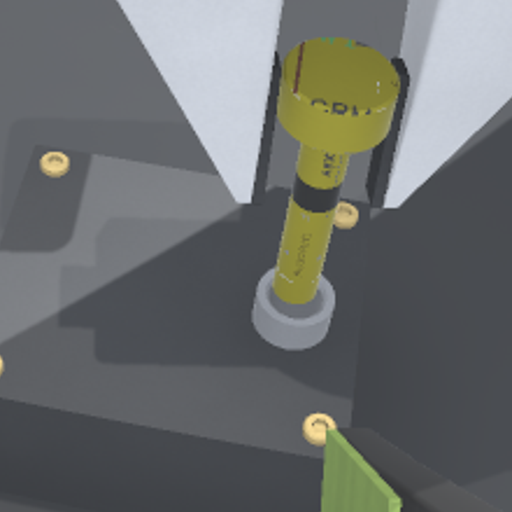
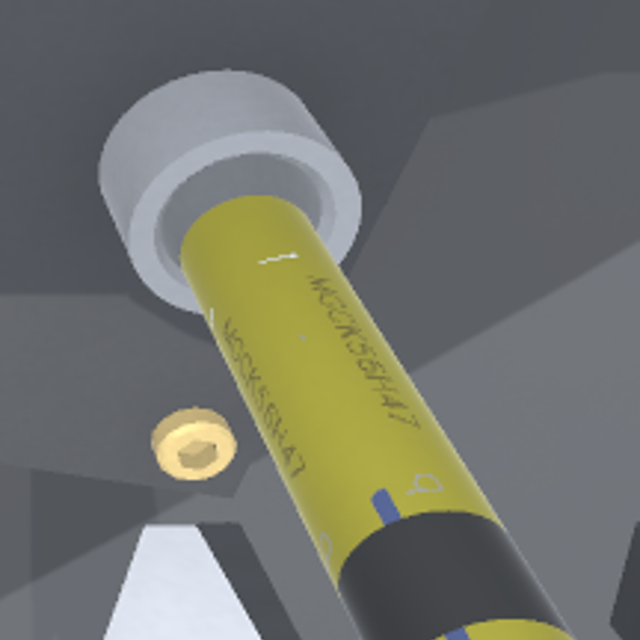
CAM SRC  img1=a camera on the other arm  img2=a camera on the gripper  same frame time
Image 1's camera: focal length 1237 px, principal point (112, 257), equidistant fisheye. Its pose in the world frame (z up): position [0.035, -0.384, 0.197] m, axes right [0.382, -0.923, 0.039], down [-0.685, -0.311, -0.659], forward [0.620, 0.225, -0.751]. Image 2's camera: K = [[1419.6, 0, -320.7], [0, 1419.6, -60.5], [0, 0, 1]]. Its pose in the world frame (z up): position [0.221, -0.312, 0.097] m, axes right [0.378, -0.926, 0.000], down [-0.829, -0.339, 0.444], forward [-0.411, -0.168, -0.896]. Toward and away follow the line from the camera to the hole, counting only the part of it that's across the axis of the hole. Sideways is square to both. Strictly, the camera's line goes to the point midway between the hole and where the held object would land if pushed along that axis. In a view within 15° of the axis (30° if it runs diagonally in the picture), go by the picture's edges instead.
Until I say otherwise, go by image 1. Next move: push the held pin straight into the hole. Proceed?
Yes. It's lined up and straight, so push it straight in.

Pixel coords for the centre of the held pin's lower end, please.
(294, 286)

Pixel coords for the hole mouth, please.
(296, 294)

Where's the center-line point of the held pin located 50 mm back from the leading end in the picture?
(341, 75)

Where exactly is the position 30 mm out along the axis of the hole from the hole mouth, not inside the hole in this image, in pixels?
(323, 178)

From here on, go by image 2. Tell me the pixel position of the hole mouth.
(244, 226)

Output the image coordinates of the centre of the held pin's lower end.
(246, 248)

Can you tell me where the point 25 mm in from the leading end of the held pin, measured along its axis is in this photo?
(439, 595)

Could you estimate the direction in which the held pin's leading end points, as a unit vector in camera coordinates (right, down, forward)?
[0.00, -0.44, 0.90]

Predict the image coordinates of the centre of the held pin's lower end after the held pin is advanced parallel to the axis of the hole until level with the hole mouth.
(234, 226)

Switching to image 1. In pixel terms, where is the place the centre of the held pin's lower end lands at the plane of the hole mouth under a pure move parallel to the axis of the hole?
(292, 294)

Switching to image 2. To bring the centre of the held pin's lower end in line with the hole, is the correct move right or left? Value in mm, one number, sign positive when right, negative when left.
0.5

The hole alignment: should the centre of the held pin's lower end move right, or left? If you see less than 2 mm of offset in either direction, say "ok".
ok

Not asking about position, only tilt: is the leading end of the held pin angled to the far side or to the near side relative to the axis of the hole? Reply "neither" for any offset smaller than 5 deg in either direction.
neither

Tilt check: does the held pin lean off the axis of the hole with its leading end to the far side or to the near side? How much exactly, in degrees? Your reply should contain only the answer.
0 deg
